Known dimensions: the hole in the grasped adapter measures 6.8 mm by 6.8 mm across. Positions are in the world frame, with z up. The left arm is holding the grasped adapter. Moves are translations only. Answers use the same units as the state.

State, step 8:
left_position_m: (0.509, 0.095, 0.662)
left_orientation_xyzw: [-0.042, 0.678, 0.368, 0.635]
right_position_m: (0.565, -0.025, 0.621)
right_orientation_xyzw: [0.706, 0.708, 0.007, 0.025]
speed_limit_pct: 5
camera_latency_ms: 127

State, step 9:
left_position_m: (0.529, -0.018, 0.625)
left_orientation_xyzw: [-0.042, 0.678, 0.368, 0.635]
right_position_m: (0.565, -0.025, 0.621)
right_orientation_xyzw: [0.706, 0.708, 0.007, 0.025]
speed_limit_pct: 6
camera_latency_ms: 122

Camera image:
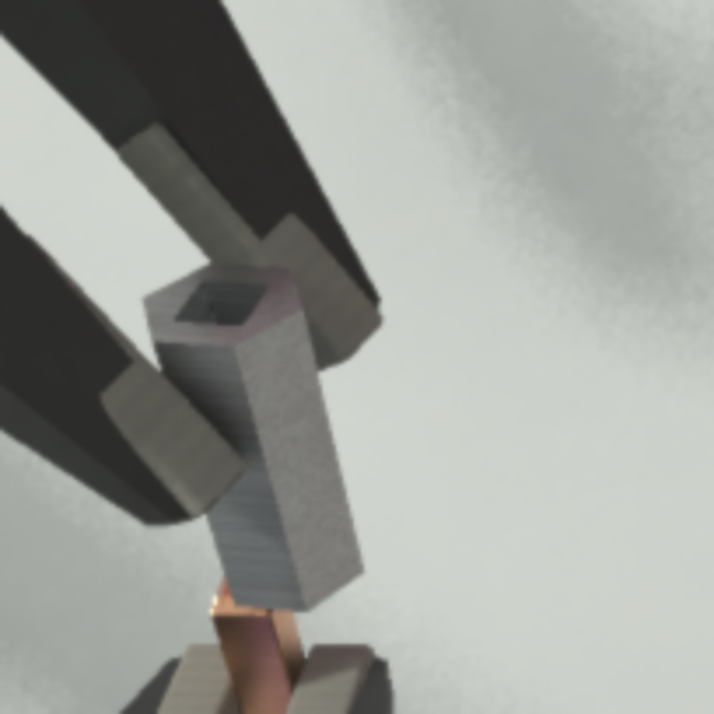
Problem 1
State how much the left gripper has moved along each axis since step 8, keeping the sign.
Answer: (0.020, -0.113, -0.037)

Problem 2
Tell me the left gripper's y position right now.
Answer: -0.018

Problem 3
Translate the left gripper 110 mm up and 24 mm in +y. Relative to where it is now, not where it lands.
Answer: (0.000, 0.024, 0.110)
